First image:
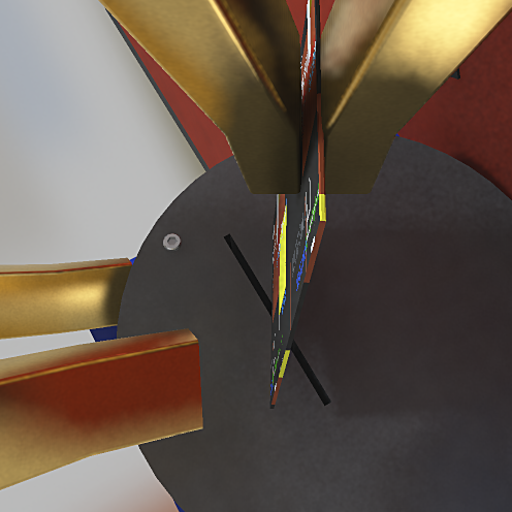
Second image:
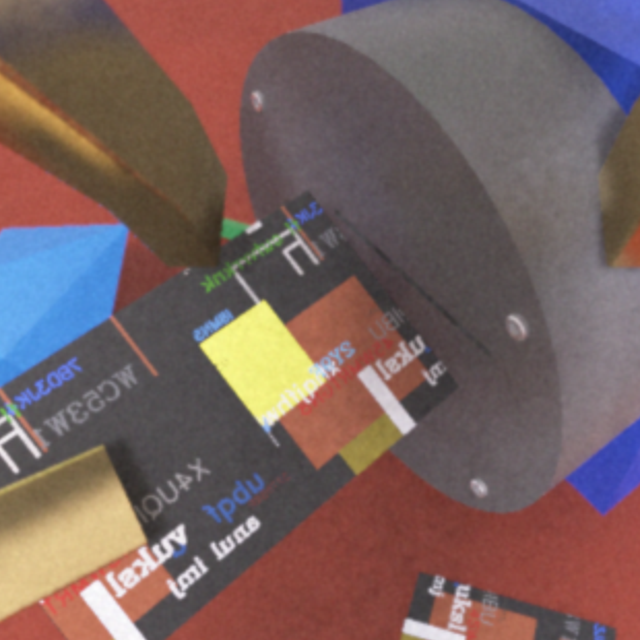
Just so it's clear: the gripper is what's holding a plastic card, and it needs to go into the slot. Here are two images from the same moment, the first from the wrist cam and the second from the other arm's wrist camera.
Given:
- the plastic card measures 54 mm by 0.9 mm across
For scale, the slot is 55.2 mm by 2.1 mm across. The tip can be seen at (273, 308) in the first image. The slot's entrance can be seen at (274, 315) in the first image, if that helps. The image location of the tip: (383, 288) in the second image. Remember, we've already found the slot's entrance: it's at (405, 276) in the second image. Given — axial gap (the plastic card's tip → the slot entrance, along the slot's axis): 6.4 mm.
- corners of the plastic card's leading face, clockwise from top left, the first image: (273, 225), (276, 225), (273, 403), (270, 403)
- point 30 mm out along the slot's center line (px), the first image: (275, 276)
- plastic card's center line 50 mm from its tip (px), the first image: (294, 202)
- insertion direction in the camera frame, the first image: [-0.05, 0.41, 0.91]
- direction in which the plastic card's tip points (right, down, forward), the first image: [-0.13, 0.52, 0.85]
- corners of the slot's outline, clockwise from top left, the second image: (335, 208), (490, 350), (488, 357), (335, 215)
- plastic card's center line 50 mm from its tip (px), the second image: (188, 434)
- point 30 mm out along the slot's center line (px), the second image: (290, 339)
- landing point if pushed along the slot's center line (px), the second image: (406, 276)
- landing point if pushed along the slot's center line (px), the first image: (273, 315)
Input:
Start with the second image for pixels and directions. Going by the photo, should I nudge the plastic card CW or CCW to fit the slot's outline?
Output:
Nudge it 31° CCW.
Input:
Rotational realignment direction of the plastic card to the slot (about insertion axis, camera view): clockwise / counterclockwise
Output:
counterclockwise
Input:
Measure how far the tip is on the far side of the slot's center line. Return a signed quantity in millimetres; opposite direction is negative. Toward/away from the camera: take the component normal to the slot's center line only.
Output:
-0.4
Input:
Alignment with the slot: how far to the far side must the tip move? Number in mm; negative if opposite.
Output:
+0.4
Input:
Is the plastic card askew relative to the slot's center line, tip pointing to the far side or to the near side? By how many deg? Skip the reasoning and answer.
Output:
near side, 4°
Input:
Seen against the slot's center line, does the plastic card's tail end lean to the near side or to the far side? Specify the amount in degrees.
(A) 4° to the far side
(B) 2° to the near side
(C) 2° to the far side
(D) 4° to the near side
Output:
A
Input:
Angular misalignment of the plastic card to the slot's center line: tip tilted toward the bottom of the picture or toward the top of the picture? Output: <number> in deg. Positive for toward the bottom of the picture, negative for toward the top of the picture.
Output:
-8
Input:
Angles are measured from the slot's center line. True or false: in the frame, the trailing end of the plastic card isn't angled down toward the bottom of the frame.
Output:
False
